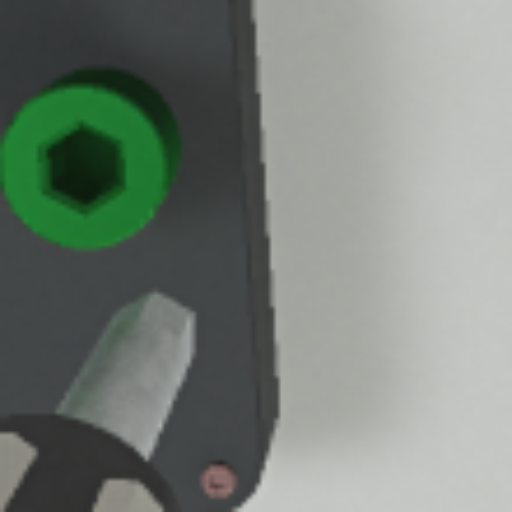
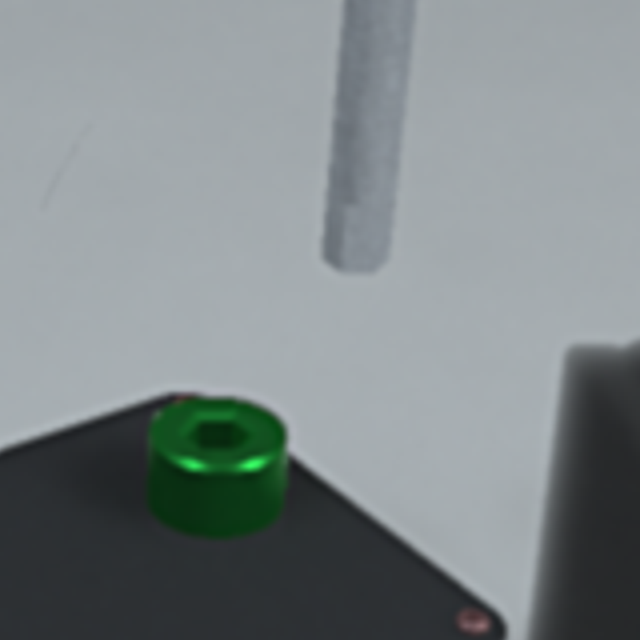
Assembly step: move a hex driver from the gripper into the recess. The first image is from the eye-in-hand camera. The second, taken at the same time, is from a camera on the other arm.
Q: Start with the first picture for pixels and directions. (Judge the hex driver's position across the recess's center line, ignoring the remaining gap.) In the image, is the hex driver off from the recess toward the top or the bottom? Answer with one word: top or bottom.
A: bottom

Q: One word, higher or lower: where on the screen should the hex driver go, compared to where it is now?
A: higher

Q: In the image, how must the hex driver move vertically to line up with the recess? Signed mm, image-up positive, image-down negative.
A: +10 mm

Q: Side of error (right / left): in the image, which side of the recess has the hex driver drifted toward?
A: Right

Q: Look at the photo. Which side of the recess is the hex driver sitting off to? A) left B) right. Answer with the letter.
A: B
